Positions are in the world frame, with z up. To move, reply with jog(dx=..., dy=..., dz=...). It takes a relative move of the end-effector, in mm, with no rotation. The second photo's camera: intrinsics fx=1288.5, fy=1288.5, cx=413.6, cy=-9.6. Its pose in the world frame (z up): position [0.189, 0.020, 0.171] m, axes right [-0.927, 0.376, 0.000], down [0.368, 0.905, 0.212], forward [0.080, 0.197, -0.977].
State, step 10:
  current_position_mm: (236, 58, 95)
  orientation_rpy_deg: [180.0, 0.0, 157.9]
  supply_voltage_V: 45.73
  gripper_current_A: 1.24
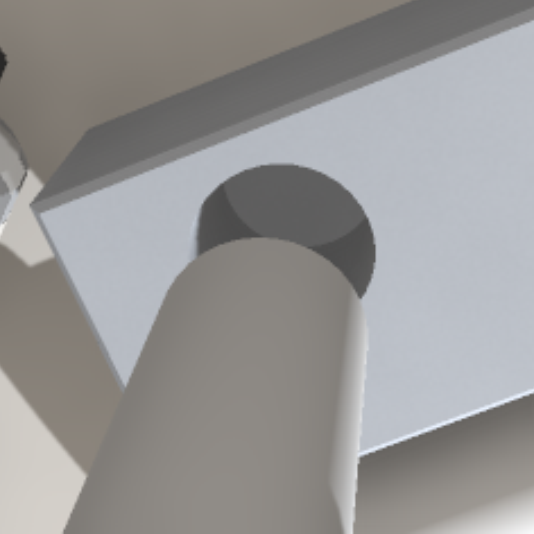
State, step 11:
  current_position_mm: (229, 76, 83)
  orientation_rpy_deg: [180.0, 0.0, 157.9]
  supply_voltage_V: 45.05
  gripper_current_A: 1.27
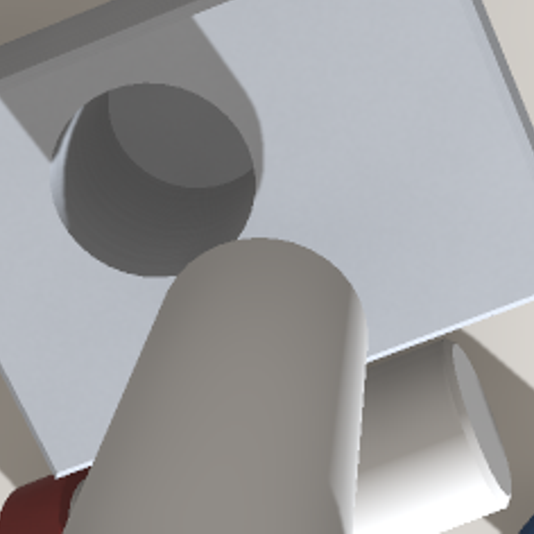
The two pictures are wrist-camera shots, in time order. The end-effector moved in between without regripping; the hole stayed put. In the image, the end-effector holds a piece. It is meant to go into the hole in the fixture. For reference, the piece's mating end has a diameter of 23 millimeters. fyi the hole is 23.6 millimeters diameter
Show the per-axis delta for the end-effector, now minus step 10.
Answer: (-7, 18, -12)

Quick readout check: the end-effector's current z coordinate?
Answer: 83 mm
